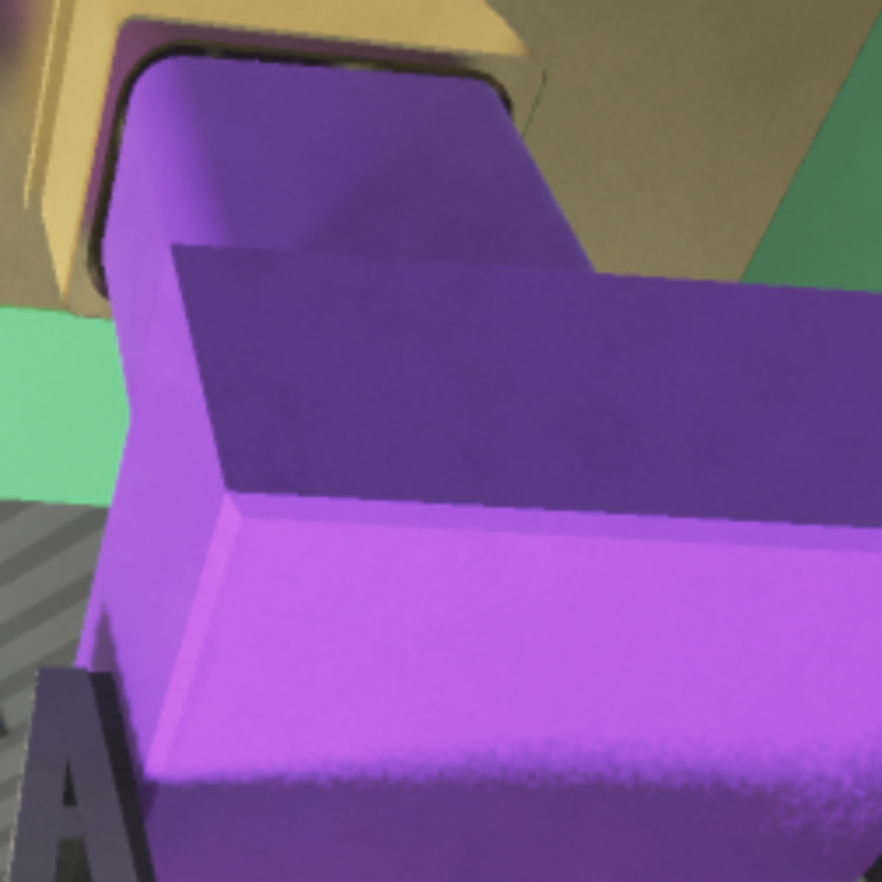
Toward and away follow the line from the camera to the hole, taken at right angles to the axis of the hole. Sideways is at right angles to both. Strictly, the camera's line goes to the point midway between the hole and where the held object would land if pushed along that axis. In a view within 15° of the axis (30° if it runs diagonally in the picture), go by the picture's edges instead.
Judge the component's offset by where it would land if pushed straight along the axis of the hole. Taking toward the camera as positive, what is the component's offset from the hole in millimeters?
1.6 mm
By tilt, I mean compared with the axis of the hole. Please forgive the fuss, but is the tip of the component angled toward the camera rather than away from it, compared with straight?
Yes
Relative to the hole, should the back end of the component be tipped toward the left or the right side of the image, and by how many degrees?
Toward the right side, 4 degrees
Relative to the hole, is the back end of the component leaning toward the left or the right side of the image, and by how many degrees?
Toward the left side, 4 degrees
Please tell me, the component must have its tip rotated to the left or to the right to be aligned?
To the left.
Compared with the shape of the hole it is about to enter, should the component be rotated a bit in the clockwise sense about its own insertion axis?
Yes
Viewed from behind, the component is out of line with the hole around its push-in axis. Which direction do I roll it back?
Clockwise
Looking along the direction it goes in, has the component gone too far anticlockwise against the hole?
Yes
